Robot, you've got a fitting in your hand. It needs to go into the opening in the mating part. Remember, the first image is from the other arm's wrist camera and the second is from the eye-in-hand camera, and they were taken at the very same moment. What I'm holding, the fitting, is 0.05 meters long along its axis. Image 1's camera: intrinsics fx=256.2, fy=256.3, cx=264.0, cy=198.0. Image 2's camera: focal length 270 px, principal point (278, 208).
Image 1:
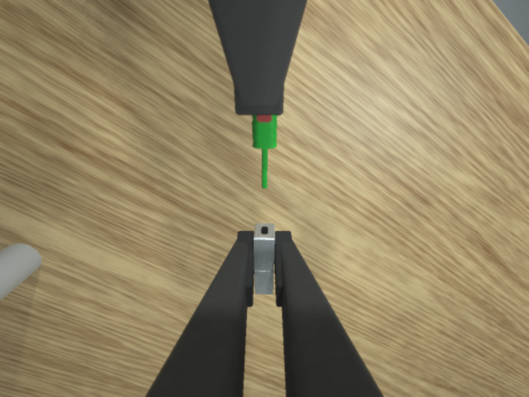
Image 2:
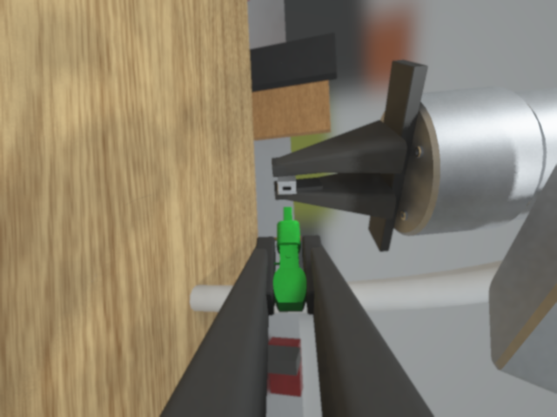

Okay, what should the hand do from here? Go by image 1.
It's lined up and straight, so guide it straight in.
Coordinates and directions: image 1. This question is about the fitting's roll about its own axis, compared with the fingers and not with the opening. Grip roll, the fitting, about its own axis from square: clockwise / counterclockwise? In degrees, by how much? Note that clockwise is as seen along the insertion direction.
Hard to tell from this view: somewhere between 7° clockwise and 24° counterclockwise. A closer look or another angle would help.
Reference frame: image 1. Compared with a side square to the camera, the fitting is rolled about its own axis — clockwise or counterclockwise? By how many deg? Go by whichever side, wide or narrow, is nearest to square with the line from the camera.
Can't tell exactly from this view: somewhere between 30° clockwise and 6° counterclockwise. I'd look again from closer, or from another side.
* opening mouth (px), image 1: (264, 230)
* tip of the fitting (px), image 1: (264, 186)
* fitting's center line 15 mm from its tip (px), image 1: (264, 138)
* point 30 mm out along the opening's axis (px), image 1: (264, 145)
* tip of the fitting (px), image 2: (287, 208)
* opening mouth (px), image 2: (286, 188)
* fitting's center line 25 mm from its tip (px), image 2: (288, 247)
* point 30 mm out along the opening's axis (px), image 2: (288, 226)
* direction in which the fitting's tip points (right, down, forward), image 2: [0.01, -0.57, 0.82]
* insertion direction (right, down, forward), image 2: [0.01, -0.57, 0.82]
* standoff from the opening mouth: 17.1 mm
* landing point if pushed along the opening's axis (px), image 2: (286, 188)
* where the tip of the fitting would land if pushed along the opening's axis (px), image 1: (264, 230)
